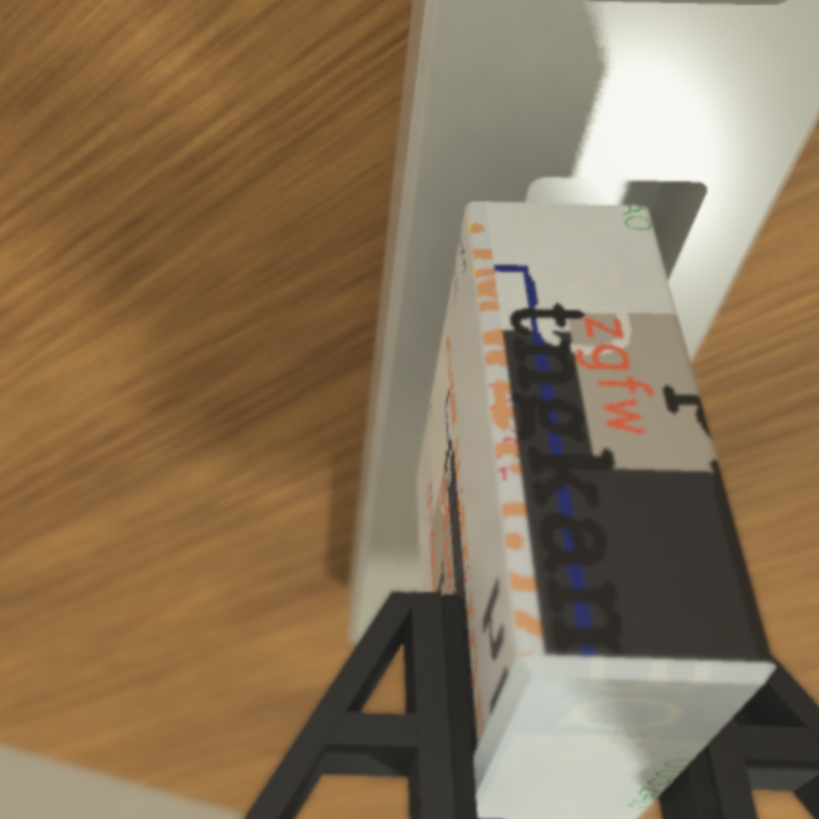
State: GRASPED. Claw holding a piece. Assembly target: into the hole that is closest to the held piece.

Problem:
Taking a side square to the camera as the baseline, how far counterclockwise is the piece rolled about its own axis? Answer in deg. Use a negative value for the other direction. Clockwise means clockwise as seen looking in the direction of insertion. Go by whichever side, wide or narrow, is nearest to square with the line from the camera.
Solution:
-14
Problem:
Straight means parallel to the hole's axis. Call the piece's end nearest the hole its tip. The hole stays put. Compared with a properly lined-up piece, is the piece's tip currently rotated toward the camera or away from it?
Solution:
The tip is rotated 2° away from the camera.
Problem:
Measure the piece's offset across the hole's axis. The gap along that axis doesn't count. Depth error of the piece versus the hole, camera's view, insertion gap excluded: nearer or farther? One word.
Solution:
nearer
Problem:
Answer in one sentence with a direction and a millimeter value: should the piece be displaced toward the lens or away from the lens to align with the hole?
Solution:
It should be displaced 8.0 mm away from the lens.
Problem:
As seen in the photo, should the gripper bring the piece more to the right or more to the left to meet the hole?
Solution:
It should bring it more to the right.
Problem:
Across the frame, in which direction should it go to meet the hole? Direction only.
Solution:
right
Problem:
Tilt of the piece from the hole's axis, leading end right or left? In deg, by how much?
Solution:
0°
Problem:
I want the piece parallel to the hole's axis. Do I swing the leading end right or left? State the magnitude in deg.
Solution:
0°
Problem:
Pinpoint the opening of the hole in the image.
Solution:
(568, 332)
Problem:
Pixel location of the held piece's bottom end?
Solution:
(512, 360)
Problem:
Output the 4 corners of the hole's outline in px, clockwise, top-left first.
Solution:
(531, 177), (712, 181), (595, 444), (464, 441)
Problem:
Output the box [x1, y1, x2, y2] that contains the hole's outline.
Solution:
[464, 177, 712, 444]
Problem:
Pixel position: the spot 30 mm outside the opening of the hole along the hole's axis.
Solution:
(611, 584)
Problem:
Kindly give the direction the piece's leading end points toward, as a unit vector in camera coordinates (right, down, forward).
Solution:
[0.03, -0.77, 0.64]
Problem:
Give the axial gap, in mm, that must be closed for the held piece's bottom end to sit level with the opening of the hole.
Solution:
8.8 mm
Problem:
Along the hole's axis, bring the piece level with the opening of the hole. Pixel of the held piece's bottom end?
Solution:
(504, 295)
